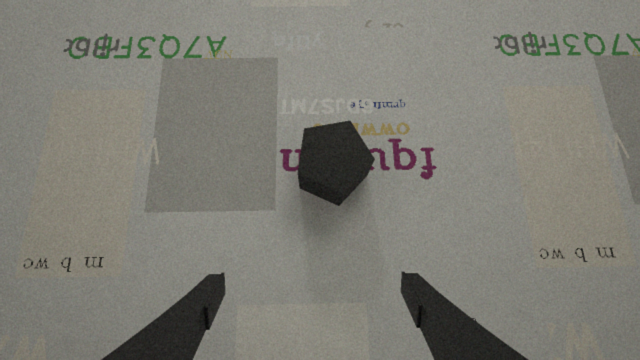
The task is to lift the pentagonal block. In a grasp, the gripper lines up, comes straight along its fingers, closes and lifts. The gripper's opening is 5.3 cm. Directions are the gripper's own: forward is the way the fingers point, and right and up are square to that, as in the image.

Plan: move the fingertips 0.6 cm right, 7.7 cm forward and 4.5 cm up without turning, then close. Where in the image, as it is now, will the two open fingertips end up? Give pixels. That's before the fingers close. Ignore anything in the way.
(270, 116) and (380, 116)

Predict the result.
The fingers miss it, and close on air.
